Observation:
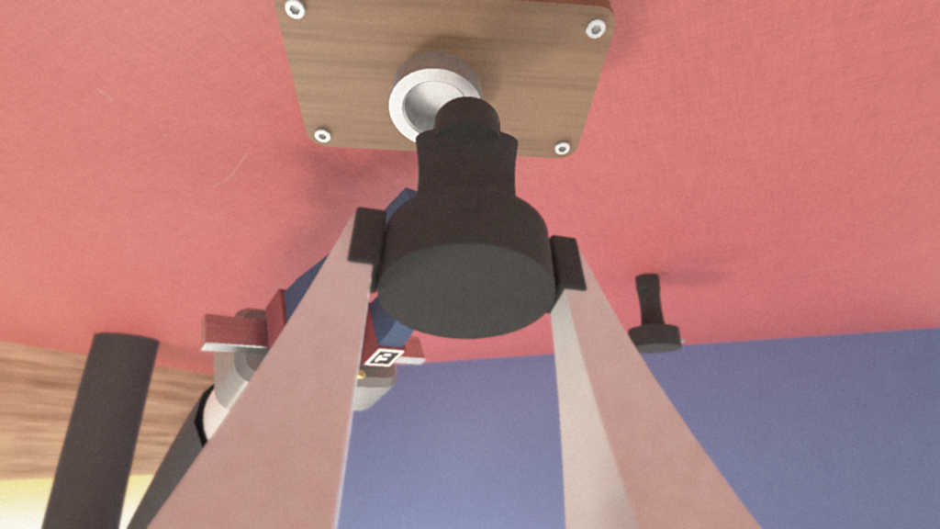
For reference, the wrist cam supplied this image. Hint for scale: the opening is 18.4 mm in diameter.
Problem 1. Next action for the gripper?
Move the held component 8.9 mm to the left and 4.7 mm away from the viewer. Then guide it straight in.
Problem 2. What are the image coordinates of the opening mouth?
(436,110)
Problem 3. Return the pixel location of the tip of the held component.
(467,123)
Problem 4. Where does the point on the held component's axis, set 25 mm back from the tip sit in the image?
(466,189)
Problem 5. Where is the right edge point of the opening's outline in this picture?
(467,112)
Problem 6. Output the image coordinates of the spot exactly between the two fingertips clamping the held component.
(466,237)
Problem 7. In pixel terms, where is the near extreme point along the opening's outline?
(436,83)
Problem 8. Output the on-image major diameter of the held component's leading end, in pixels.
62 px
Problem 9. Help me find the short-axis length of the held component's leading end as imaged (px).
51 px
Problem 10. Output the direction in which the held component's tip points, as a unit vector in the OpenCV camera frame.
[0.00, -0.81, 0.59]
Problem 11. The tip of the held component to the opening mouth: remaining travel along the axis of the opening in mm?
11.0 mm
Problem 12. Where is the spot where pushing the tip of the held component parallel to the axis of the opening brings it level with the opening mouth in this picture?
(467,98)
